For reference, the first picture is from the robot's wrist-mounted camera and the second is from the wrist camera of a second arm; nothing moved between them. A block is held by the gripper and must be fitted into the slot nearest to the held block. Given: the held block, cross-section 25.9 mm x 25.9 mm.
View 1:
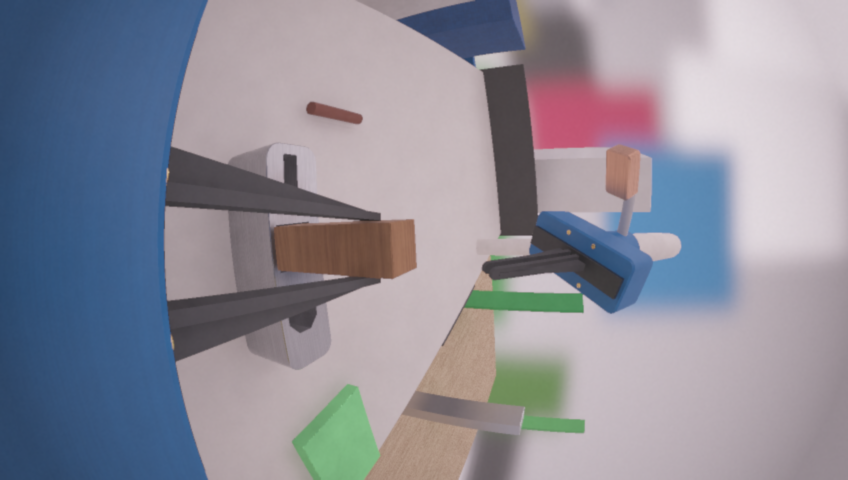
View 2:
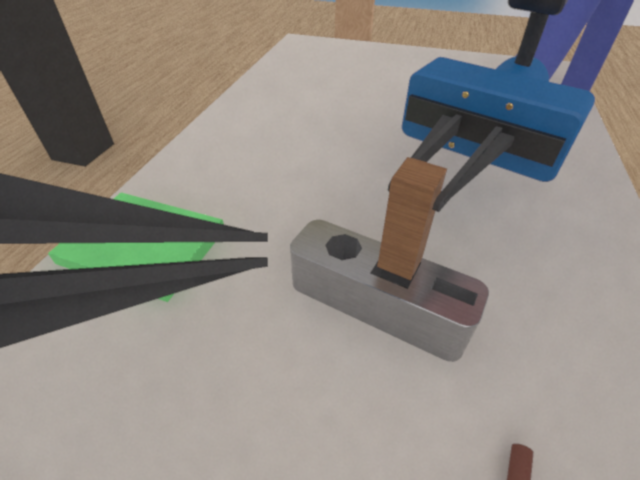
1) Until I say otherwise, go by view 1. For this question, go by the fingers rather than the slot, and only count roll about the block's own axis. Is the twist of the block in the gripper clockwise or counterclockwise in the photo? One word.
counterclockwise

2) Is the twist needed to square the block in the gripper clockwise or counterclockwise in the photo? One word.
clockwise
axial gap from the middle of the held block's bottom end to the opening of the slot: 1.5 mm
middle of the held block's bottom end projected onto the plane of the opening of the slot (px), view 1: (288, 245)

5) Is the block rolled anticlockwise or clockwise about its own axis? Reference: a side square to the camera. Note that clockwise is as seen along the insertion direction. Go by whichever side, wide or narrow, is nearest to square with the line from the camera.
anticlockwise
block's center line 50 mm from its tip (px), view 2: (411, 211)
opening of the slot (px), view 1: (295, 246)

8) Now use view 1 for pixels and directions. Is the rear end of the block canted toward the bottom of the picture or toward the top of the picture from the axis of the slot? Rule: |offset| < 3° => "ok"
ok
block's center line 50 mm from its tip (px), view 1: (354, 246)
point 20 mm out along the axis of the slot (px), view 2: (400, 249)
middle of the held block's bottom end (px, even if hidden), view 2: (400, 262)

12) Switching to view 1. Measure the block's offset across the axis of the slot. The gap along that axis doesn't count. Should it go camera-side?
No.

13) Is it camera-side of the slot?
Yes.
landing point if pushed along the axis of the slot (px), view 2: (399, 263)
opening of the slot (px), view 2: (396, 267)

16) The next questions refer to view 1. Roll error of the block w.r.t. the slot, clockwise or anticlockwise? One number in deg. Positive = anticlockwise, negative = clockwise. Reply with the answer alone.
0
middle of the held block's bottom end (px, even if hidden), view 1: (290, 245)
